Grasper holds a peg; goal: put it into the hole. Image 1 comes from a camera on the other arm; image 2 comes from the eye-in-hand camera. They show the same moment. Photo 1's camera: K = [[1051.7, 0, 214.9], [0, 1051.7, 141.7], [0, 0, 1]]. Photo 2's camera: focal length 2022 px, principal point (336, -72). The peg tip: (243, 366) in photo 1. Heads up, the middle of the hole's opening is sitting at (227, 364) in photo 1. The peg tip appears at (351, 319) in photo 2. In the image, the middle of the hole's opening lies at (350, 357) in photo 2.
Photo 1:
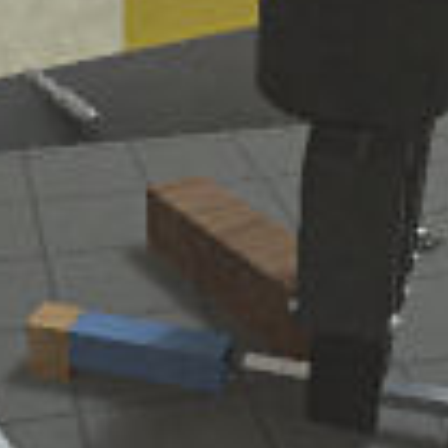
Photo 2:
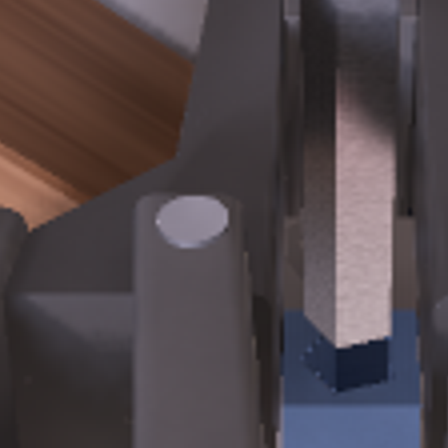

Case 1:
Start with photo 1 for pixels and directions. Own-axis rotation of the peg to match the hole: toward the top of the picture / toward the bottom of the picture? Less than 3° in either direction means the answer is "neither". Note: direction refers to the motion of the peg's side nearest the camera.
neither

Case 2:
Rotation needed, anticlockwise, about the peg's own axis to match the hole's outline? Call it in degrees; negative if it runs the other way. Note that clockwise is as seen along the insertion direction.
0

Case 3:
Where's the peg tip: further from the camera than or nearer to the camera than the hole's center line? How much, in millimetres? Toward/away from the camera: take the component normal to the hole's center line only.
0.0 mm

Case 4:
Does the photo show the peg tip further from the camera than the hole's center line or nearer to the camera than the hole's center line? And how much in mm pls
0.0 mm

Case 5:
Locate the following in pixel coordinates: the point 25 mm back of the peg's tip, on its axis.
(328, 381)

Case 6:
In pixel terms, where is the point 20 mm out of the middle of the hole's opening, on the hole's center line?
(294, 376)

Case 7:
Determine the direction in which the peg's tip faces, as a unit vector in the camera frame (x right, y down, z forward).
[-0.95, -0.11, 0.28]

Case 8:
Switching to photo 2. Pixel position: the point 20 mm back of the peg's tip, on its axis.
(352, 150)

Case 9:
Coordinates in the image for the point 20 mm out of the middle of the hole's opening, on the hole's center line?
(351, 192)

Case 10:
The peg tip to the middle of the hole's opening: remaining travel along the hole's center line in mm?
4.8 mm

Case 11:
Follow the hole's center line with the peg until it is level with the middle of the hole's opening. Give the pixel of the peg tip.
(350, 357)

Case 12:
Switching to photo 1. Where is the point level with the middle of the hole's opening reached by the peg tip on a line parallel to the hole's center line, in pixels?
(227, 364)
